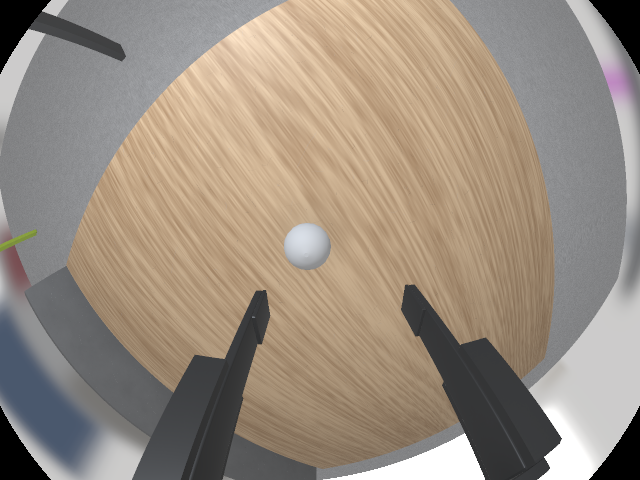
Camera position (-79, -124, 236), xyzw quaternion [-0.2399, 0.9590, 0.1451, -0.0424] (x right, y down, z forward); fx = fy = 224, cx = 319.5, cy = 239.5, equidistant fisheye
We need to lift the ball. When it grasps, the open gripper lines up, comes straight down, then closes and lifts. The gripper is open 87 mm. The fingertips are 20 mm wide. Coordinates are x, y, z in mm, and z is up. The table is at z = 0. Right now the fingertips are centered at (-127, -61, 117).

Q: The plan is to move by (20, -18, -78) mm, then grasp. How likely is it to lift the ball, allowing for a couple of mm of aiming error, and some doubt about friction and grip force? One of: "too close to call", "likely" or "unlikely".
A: unlikely
